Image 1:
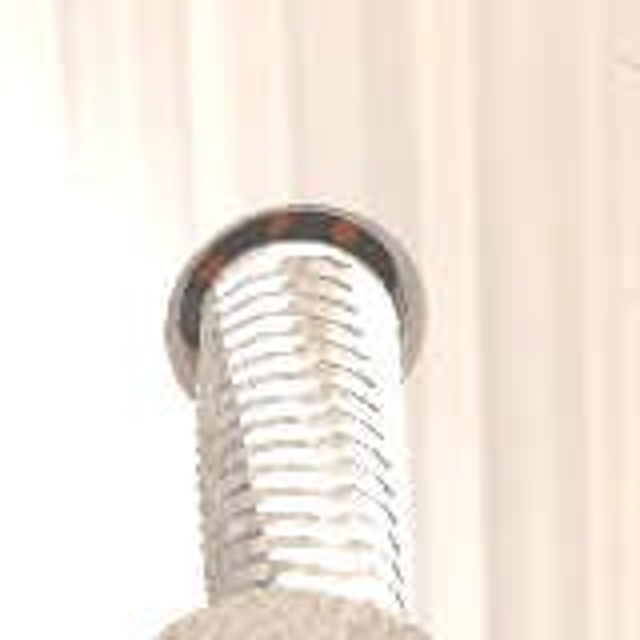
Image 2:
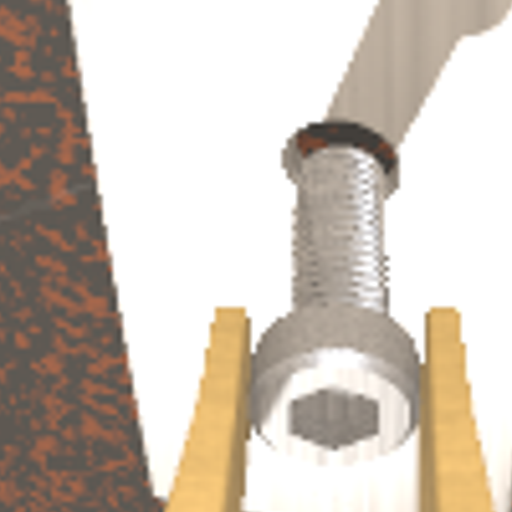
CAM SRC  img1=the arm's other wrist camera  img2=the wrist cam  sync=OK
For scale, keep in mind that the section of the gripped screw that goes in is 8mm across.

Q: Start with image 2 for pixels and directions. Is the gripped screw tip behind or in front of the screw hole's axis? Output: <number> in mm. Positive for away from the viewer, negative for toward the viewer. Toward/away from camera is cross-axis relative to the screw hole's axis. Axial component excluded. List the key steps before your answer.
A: Image 2: tip at (340, 179), screw hole at (341, 166)
Image 1: tip at (298, 317), screw hole at (296, 323)
Let g be the gap along the axis, d the offset away from image 2's camera, and s the offset to the right in image 2
s ≈ 0.2 mm
In image 2 it looks 1.2 mm out along the axis: 0.7 g + 0.72 d = 1.2
In image 1 it looks -0.2 mm out along the axis: 0.54 g - 0.75 d - 0.38 s = -0.2
Solving: g = 0.9 mm, d = 0.8 mm
Answer: 0.8
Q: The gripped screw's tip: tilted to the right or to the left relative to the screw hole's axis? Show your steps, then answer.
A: Tip at (340, 179)
20 mm back along its center line: (336, 340)
If it were straight, that would be at (289, 354)
The difference has a component of 40.5 px to the right
At about 13.22 px/mm, that's 40.5 / 13.22 = 3.1 mm
Its rear end leans asin(3.1 / 20) = 9° that way, so its tip points to the left
Answer: Left
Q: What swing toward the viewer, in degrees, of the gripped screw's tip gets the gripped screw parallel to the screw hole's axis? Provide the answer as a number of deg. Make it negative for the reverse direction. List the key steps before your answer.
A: Tip at (340, 179)
20 mm back along its center line: (336, 340)
If it were straight, that would be at (289, 354)
The difference has a component of 21.1 px toward the viewer
At about 8.11 px/mm, that's 21.1 / 8.11 = 2.6 mm
Its rear end leans asin(2.6 / 20) = 7° that way, so its tip points away from the viewer
Answer: 7
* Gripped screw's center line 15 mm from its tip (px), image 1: (298, 582)
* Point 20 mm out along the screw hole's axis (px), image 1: (399, 638)
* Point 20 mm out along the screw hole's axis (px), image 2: (291, 339)
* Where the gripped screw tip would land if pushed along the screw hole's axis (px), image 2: (342, 172)
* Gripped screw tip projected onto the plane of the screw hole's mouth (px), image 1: (295, 306)
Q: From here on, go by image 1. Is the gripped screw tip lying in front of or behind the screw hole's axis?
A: In front
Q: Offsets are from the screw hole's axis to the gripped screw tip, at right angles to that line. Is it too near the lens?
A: Yes
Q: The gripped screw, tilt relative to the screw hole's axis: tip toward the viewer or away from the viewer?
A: Toward
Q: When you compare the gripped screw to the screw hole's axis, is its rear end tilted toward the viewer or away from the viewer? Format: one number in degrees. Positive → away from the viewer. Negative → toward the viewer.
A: 3
